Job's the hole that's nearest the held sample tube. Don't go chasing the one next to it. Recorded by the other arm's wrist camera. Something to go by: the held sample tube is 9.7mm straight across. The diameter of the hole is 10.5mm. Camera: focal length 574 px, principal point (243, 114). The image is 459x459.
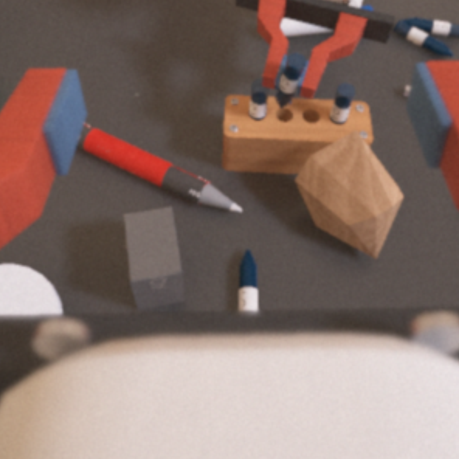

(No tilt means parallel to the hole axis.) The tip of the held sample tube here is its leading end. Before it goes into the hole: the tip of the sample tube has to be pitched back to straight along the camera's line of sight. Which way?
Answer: Toward the lens
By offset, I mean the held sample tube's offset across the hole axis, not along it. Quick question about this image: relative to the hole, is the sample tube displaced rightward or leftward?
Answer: It's displaced leftward.
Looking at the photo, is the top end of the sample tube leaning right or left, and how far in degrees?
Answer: Right, 5°
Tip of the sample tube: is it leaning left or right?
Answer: Left.
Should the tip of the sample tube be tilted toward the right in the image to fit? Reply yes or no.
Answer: yes
